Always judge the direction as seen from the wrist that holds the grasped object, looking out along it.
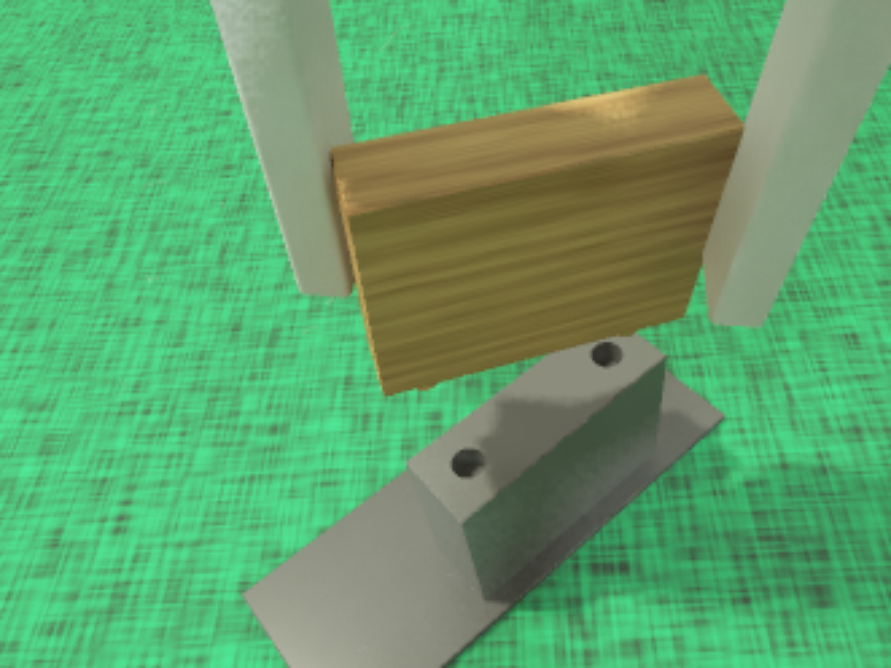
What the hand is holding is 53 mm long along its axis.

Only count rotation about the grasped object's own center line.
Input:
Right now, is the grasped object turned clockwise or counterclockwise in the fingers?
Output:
Counterclockwise
